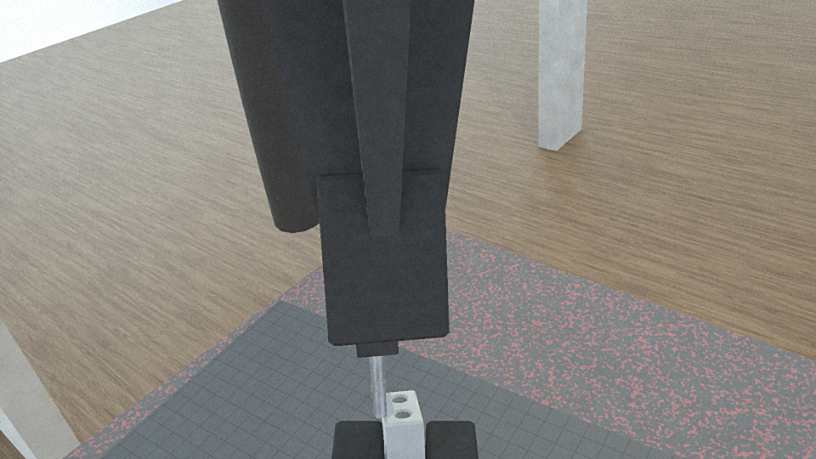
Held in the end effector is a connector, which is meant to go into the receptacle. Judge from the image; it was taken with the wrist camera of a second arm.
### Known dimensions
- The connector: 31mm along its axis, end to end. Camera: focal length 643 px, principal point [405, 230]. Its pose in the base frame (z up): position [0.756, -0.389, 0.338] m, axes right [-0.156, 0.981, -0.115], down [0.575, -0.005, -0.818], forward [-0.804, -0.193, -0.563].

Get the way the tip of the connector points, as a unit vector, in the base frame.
[0.39, 0.00, -0.92]

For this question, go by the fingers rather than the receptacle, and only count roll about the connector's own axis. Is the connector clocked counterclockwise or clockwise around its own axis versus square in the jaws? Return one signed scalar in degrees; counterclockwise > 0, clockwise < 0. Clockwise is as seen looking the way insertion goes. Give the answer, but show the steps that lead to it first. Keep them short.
Across its tip, its midline runs from [373, 407] to [385, 406]
Square in the fingers, that would run from [373, 407] to [385, 406]
So it's rolled about 0°
So: 0

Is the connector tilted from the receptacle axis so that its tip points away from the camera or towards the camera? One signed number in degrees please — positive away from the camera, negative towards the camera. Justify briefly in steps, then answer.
If it were straight, the connector would be seen about 63° from end-on
It's seen about 63° from end-on
Its rear end leans 63 - 63 = 0°
So: 0

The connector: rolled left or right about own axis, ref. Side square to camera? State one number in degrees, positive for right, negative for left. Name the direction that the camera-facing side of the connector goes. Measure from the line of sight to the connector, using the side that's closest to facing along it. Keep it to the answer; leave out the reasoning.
2
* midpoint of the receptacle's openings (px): [400, 405]
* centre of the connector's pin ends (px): [379, 407]
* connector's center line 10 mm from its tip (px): [376, 347]
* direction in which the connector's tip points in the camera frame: [0.05, 0.98, 0.21]

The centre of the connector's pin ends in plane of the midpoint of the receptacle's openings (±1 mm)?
yes
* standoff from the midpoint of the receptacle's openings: 0.2 mm
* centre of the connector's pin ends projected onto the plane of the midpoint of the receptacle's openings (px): [379, 408]
